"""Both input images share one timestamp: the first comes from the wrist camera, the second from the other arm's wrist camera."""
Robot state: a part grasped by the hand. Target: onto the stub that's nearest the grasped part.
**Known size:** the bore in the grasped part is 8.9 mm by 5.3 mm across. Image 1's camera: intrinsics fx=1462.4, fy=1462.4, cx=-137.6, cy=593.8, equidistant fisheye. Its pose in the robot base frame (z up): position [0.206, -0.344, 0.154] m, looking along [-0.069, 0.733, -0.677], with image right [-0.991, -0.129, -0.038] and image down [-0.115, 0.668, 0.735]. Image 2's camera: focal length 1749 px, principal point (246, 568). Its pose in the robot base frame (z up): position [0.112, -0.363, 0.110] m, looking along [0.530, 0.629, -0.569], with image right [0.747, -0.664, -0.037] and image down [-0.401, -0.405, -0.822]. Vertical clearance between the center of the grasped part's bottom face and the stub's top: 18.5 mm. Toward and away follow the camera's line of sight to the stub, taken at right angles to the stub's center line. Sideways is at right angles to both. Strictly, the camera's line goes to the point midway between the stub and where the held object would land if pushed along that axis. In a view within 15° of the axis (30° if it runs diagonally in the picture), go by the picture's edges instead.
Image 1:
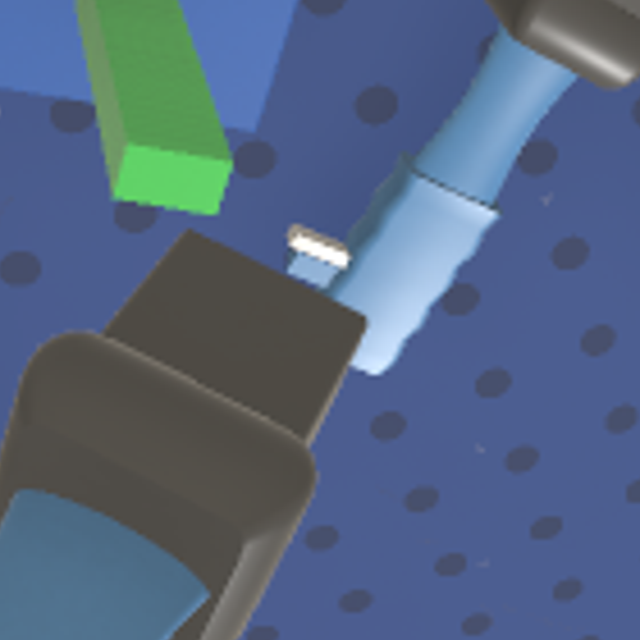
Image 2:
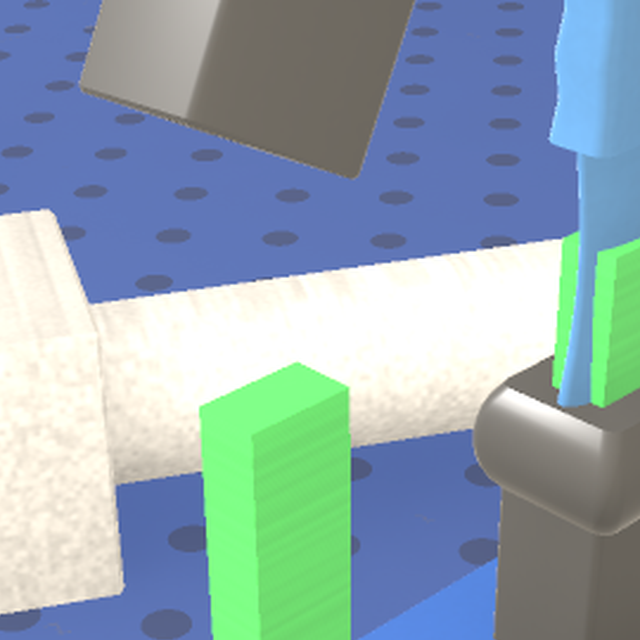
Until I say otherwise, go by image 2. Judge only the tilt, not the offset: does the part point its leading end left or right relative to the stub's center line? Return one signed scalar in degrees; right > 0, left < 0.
-19.7
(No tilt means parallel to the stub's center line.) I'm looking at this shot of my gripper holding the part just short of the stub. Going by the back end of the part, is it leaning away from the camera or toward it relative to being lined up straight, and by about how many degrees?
Away from the camera, 21.4°
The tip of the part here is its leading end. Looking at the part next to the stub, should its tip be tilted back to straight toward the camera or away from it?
Its tip should be tilted back away from the camera.
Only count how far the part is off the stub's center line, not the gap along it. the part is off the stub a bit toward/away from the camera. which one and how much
toward, 2.3 mm
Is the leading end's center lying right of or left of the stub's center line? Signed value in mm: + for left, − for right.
+2.7
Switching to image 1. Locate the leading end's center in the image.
(255, 328)
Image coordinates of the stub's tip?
(172, 180)
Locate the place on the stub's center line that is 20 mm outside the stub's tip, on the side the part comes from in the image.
(209, 332)
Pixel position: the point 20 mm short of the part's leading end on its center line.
(146, 491)
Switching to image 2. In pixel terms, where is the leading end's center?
(219, 136)
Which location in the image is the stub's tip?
(274, 396)
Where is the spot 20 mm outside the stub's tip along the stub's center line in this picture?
(265, 96)
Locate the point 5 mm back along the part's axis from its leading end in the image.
(245, 50)
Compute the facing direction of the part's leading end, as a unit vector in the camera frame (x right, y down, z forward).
[-0.30, 0.93, 0.22]
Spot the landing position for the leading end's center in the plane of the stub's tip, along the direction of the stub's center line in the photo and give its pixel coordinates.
(233, 416)
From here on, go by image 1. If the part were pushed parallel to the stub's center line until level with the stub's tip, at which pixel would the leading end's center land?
(215, 188)
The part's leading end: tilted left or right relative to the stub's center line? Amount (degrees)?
right, 26.3°
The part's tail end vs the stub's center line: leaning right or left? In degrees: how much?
left, 26.3°
